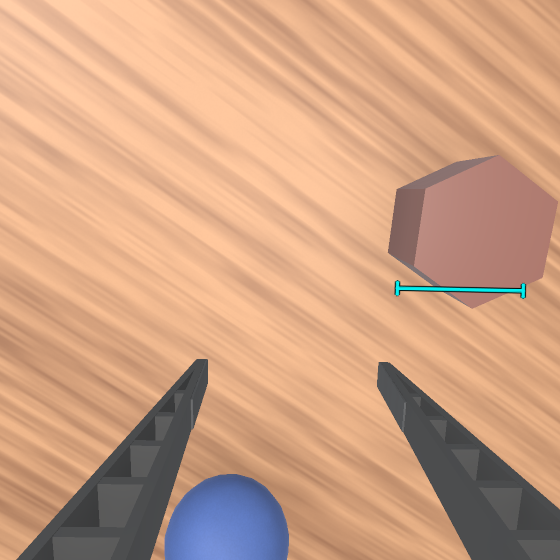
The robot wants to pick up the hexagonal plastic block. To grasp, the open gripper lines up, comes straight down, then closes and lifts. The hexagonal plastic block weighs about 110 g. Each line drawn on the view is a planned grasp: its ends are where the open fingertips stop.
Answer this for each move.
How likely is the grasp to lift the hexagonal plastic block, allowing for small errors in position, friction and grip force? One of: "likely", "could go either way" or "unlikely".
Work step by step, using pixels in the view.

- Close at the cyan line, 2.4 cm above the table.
Open fingertips: (397, 288) and (523, 290)
Way in: clear.
The fingers overlap it by 2.0 cm from their tips.
They only catch its edge, so the first finger pushes it aside.
Answer: unlikely
